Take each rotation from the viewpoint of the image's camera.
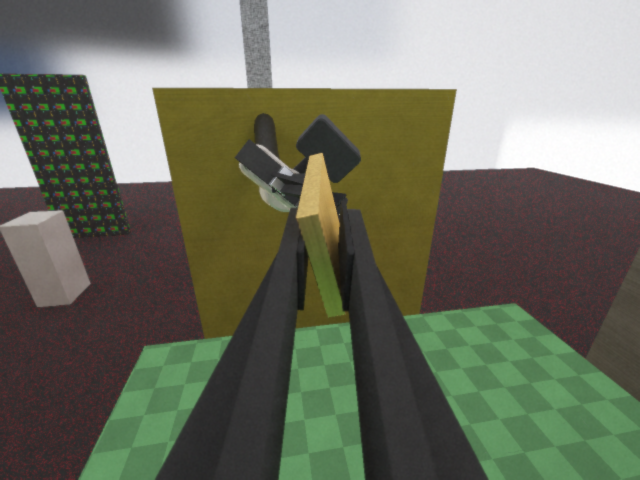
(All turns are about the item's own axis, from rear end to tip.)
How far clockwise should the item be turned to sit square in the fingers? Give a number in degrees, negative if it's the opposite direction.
15

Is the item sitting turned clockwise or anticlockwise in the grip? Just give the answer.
Anticlockwise
